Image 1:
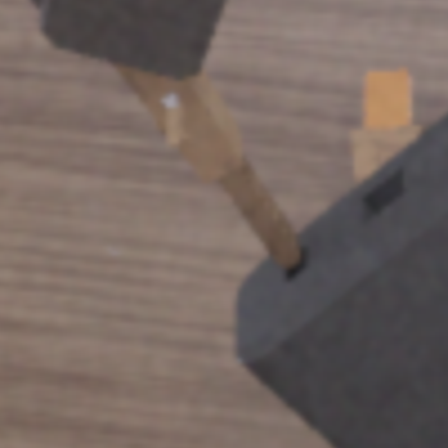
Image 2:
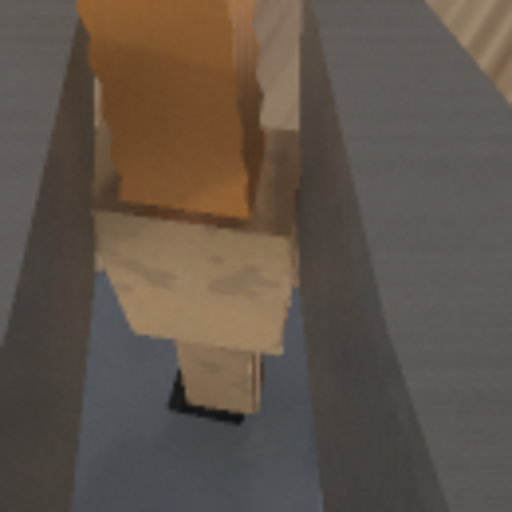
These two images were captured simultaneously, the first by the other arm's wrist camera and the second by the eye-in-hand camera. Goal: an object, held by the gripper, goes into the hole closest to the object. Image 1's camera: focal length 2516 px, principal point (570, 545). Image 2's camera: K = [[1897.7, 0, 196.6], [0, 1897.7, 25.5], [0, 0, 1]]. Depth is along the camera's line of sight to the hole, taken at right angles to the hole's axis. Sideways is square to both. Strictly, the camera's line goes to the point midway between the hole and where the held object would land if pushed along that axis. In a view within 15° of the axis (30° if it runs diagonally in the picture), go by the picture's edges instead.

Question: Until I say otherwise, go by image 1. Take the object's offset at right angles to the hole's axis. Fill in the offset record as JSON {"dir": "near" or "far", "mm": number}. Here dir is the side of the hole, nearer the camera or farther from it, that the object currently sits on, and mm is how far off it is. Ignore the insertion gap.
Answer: {"dir": "far", "mm": 1}

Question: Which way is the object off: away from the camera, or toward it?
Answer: away

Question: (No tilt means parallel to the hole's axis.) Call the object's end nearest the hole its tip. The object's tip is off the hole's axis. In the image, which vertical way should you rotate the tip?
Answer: Up

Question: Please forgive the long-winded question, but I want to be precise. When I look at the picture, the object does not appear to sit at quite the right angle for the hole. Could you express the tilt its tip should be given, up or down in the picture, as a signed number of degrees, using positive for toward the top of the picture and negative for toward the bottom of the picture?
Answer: +11°

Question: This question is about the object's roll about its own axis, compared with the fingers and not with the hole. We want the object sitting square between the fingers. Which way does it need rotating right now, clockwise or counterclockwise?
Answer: It needs rotating counterclockwise, by 11°.

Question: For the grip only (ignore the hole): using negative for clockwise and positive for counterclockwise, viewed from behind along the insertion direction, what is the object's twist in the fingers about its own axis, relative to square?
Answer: -11°

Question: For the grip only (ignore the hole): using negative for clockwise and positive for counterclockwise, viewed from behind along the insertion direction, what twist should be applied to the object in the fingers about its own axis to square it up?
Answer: 11°

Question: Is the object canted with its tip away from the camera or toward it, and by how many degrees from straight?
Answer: Tip away from the camera, 4°

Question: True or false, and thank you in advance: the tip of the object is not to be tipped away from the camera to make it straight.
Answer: True

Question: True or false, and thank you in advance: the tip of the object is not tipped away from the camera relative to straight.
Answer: False
